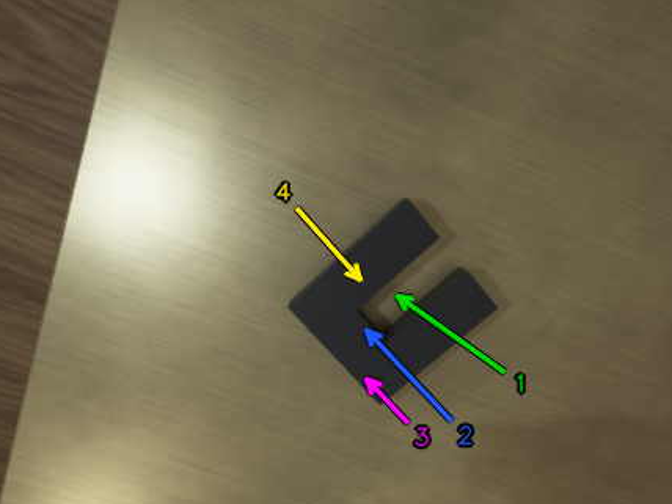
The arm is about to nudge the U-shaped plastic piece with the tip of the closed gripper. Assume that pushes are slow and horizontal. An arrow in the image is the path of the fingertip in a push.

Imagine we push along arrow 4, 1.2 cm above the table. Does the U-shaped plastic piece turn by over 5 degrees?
No.
